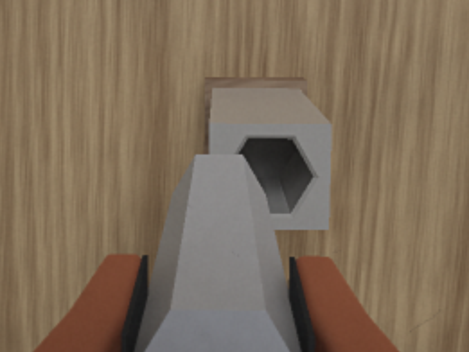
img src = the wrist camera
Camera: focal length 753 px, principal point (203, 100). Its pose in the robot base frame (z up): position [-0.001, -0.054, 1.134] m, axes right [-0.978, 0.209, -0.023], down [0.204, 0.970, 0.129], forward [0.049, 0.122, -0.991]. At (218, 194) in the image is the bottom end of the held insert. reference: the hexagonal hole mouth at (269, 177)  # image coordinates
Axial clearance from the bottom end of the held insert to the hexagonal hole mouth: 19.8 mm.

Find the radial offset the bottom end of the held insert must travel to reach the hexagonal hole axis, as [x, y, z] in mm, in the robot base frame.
[-12.4, 3.3, 0.0]
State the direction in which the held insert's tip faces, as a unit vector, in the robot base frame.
[0.00, 0.00, -1.00]
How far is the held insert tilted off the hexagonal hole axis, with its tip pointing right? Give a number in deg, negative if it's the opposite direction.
0
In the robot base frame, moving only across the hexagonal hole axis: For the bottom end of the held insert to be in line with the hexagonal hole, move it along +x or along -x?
-x
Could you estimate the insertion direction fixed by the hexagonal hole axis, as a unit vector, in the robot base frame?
[0.00, 0.00, -1.00]
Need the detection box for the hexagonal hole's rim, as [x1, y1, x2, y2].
[227, 139, 311, 214]
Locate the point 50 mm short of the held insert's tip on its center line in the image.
(218, 271)
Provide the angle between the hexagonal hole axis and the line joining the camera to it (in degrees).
14°
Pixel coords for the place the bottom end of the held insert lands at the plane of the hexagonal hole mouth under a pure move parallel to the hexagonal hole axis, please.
(219, 174)
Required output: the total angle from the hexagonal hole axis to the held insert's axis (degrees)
0°
